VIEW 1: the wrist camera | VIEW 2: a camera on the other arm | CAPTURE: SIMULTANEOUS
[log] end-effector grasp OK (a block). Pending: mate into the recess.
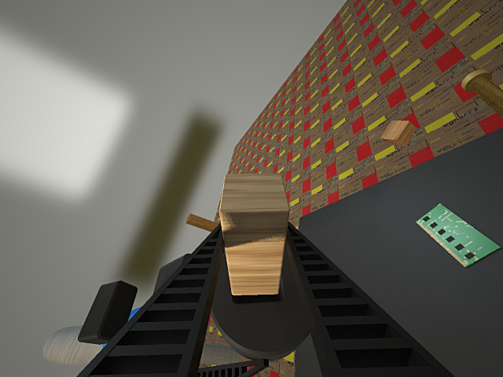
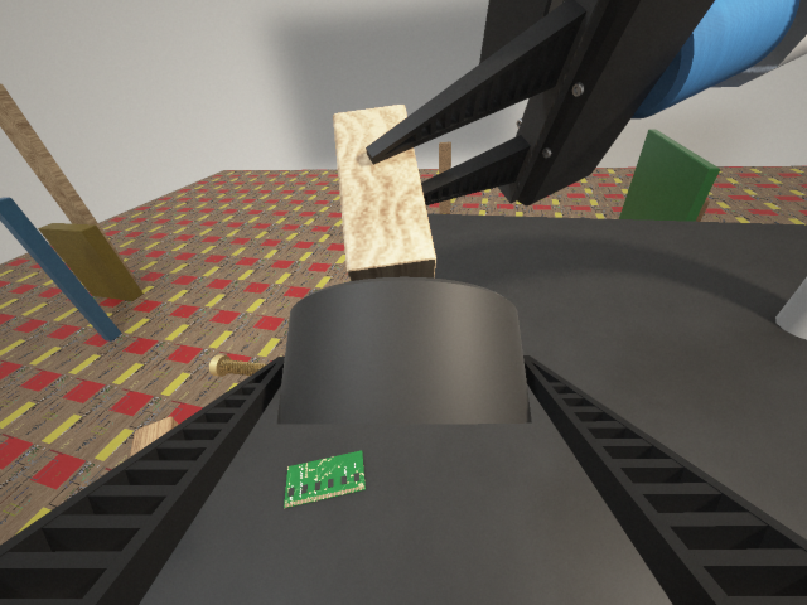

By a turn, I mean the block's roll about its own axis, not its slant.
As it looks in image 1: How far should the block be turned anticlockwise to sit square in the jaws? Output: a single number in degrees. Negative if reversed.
0
